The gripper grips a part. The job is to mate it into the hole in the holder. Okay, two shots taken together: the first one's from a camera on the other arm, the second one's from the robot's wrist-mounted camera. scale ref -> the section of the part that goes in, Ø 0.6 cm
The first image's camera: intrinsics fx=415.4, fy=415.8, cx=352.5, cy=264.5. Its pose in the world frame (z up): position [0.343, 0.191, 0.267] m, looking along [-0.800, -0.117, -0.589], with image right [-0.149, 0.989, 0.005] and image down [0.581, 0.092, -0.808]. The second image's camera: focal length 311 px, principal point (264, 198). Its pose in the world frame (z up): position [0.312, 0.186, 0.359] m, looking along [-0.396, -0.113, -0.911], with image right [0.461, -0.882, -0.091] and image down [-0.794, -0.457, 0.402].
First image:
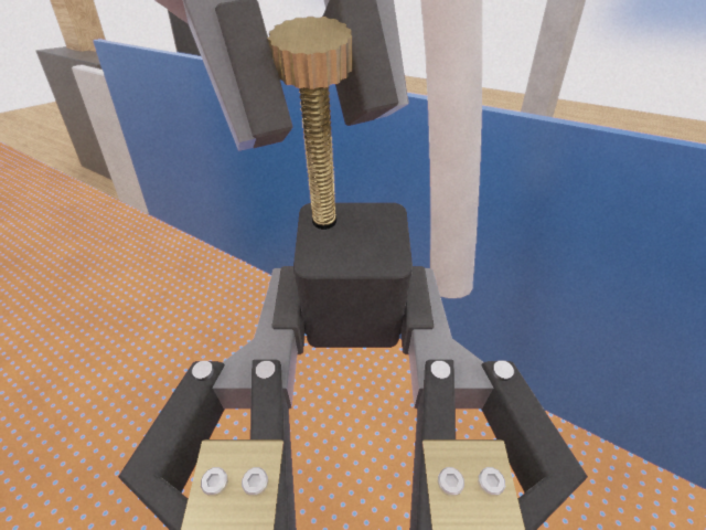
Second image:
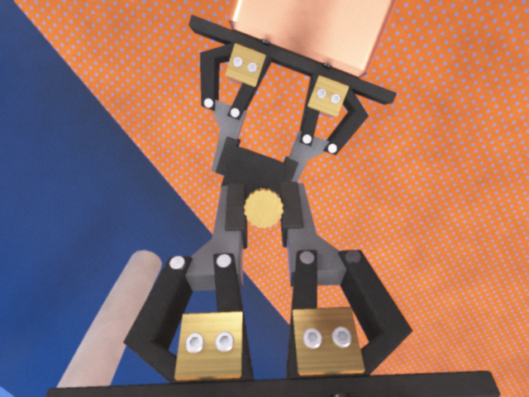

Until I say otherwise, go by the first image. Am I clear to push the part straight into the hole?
Yes. It's lined up and straight, so slide it straight in.
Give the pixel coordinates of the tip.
(324, 217)
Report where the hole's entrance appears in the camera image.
(324, 220)
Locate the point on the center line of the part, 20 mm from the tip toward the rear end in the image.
(319, 153)
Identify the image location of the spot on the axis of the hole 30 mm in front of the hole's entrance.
(316, 117)
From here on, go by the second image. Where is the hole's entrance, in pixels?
(263, 193)
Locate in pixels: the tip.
(263, 193)
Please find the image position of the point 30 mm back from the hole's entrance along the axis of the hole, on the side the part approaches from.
(263, 202)
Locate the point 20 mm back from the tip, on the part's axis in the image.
(263, 199)
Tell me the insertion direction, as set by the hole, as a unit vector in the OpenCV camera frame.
[-0.01, -0.14, 0.99]
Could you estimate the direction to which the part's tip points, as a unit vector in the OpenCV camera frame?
[-0.01, -0.14, 0.99]
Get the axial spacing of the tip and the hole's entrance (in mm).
1
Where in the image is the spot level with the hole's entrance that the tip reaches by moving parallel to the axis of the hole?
(263, 193)
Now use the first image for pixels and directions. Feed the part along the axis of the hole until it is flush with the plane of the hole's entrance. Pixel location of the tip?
(324, 220)
